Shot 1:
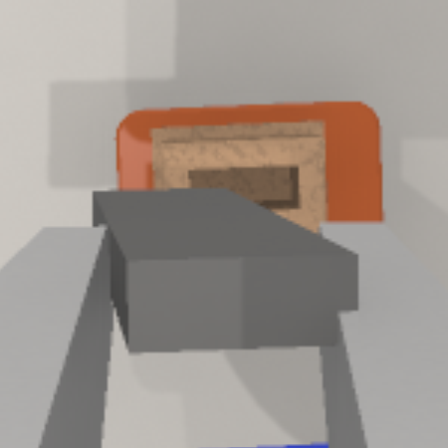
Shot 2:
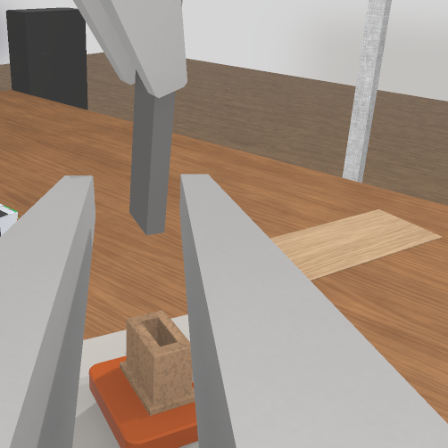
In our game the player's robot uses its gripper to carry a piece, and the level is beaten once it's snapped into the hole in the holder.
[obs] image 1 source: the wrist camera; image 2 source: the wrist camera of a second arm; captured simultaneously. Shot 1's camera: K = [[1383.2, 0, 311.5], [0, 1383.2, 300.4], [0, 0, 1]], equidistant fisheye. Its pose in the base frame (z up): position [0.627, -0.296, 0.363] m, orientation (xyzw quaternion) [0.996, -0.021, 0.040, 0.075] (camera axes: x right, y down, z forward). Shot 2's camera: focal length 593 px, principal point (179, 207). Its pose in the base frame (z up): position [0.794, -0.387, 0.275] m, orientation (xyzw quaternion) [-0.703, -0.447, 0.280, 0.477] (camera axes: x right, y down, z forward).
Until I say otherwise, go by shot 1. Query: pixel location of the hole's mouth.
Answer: (244, 189)

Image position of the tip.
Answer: (158, 215)

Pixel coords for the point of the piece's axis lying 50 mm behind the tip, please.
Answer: (202, 261)

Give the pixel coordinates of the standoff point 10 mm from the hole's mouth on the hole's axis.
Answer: (246, 194)

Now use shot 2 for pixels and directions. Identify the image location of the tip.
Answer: (146, 222)

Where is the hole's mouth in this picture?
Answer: (158, 331)

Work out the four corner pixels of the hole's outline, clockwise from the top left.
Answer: (140, 321), (157, 317), (177, 342), (160, 346)

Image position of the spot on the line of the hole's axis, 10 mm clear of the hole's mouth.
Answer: (159, 307)

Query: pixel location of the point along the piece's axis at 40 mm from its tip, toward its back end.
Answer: (153, 113)

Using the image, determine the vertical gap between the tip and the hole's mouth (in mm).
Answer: 38 mm

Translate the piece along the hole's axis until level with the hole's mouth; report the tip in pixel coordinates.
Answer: (145, 314)

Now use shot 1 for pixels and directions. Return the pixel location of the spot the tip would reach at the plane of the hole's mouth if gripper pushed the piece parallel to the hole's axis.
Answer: (165, 193)

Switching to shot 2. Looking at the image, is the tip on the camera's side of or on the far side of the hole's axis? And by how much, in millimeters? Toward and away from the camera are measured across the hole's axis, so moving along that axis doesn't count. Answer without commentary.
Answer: far side, 11 mm

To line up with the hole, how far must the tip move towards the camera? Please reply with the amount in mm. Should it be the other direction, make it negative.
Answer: 11

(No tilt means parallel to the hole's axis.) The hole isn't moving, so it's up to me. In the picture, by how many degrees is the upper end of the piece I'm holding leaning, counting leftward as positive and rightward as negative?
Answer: -2.5°

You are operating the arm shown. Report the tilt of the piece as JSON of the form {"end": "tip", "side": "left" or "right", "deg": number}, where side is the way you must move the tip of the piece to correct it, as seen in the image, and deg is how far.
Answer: {"end": "tip", "side": "right", "deg": 2.5}

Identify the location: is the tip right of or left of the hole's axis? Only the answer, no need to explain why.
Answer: left

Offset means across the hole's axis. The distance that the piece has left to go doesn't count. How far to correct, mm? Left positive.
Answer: -5 mm

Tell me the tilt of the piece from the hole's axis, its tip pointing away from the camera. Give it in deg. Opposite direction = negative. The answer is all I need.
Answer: 5.6

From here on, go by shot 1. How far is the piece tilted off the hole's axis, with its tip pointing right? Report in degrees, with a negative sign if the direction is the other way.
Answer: -6.1

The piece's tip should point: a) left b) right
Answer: b

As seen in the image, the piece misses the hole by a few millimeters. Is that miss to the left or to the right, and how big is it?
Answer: To the left, 12 mm

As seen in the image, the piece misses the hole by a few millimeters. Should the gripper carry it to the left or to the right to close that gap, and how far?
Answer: To the right, 12 mm
